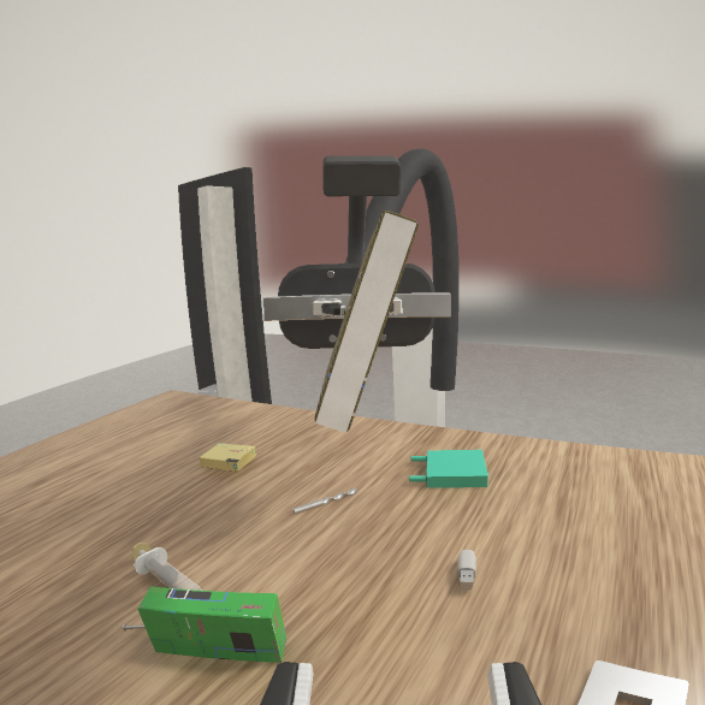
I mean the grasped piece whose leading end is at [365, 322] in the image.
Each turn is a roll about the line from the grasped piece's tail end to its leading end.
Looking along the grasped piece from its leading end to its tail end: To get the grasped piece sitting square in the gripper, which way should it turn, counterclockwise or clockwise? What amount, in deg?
counterclockwise, 20°
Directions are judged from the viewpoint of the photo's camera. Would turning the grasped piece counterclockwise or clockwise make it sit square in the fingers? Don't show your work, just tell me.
counterclockwise
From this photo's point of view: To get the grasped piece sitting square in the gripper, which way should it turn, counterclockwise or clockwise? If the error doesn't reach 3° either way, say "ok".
counterclockwise
